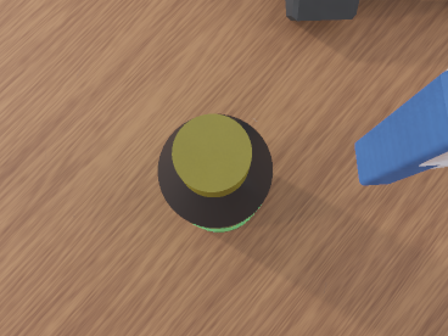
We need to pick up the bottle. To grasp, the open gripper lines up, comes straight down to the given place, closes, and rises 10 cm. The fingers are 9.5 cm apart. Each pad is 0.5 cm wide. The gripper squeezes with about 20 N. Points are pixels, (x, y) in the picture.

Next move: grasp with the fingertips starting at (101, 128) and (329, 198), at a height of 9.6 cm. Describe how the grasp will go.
It's held firmly, and lifts cleanly.
